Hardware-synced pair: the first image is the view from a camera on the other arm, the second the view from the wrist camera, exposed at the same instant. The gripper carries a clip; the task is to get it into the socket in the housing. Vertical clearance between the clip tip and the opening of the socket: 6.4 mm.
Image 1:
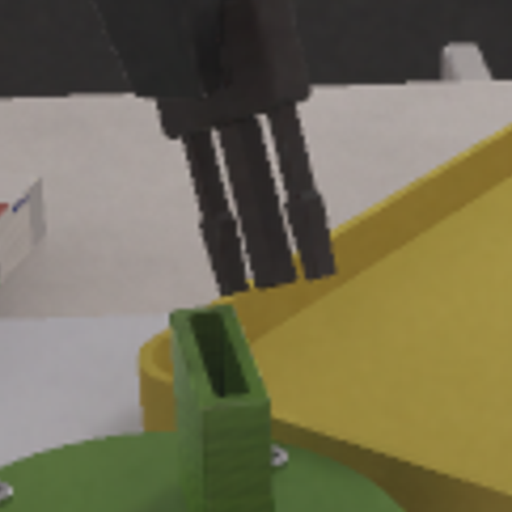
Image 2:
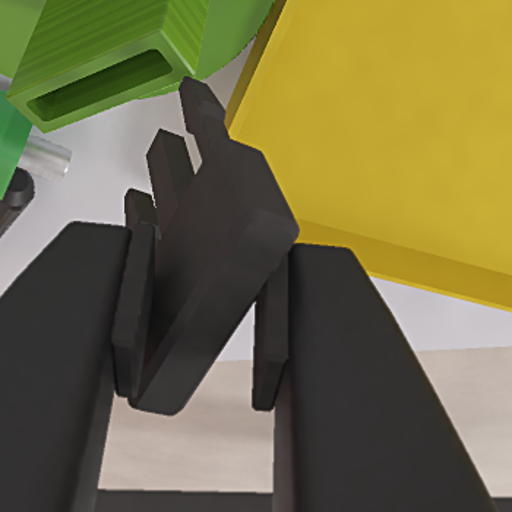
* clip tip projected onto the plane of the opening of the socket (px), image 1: x=278, y=322
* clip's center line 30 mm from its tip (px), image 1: x=231, y=95
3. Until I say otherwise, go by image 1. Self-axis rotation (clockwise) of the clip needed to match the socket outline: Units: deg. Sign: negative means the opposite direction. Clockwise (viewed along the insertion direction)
31
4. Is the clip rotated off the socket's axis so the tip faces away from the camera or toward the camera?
toward
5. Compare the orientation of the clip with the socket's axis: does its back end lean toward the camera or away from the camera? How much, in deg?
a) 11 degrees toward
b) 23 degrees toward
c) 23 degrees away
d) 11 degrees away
c
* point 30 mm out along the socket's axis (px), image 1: x=208, y=167
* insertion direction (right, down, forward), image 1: [0.01, 0.89, 0.46]
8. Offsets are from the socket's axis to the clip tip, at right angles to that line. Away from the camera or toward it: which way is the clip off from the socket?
away
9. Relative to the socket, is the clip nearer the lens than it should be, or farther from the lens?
Farther
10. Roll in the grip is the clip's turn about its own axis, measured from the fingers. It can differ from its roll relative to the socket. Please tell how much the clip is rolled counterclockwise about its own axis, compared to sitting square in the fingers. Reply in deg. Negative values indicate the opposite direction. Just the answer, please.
-23
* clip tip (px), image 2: x=164, y=144
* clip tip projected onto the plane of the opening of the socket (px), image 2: x=170, y=117
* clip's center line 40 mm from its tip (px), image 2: x=204, y=309
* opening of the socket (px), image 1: x=217, y=352
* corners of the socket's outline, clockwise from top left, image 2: x=23, y=103, x=155, y=46, x=175, y=71, x=44, y=123
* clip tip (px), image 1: x=277, y=286
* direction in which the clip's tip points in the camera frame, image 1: [0.23, 0.97, 0.09]
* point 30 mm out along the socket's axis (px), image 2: x=48, y=237
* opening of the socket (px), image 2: x=95, y=87
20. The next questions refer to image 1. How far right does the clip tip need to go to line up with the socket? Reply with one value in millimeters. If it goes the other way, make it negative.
-9.5
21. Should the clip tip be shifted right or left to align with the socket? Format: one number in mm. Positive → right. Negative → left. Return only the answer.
-9.5
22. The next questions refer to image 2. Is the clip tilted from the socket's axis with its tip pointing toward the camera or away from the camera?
away
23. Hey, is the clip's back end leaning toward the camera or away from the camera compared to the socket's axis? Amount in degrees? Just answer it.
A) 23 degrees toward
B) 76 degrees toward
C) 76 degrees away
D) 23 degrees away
A
